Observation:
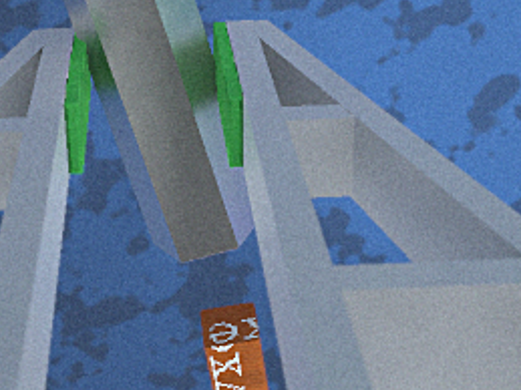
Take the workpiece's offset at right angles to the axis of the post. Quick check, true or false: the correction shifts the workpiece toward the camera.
True

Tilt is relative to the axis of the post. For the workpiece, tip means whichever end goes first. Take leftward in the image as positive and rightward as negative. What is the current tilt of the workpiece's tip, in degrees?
-8°

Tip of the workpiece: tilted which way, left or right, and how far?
8° to the right

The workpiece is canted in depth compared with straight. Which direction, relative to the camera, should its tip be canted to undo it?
Away from the camera

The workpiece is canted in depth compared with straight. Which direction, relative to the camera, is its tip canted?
Toward the camera
